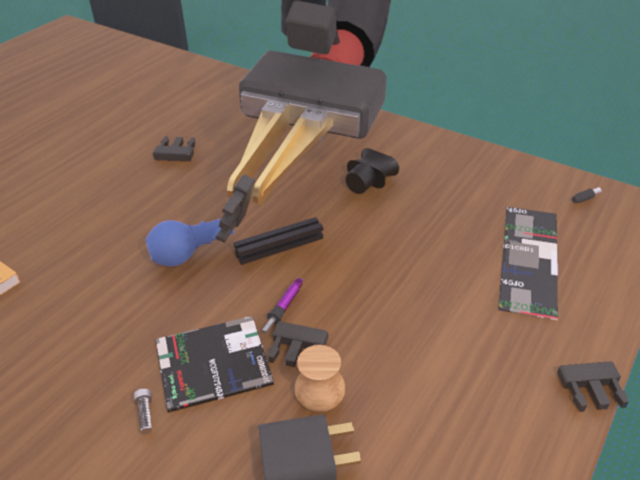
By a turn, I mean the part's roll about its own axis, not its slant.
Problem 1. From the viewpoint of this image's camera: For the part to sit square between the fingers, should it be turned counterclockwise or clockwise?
Counterclockwise
